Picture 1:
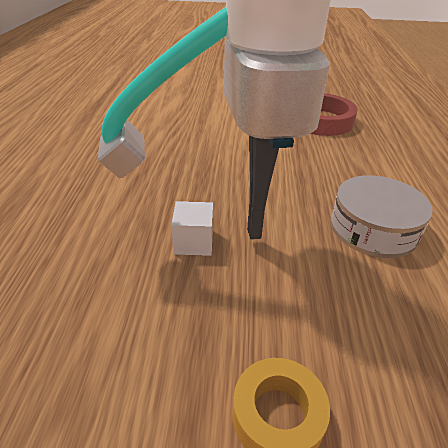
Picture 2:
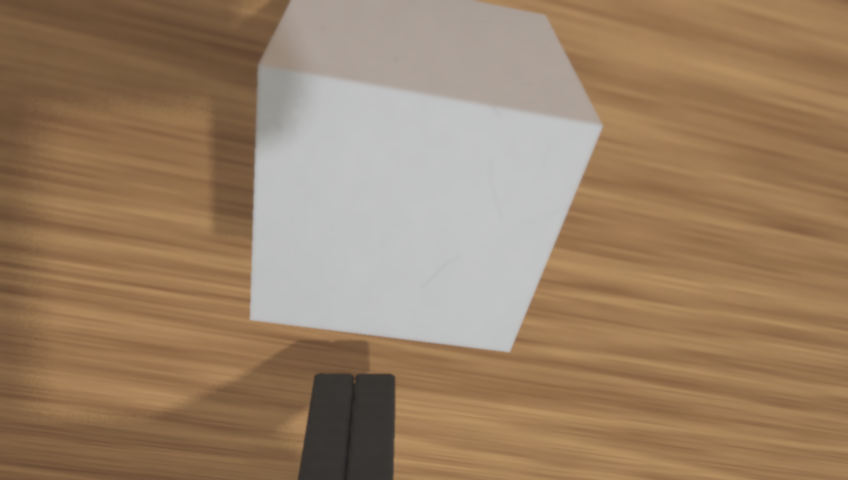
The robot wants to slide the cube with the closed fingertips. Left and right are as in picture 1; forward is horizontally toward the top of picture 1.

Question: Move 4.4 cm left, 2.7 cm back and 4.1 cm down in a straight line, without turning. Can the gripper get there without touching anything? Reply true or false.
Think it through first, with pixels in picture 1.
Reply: Path of the gripper's tip: (254, 233) to (204, 285)
Height above the table: 1.3 cm to -2.8 cm
After 2.2 cm, a finger hits the table at (231, 246).
Answer: false
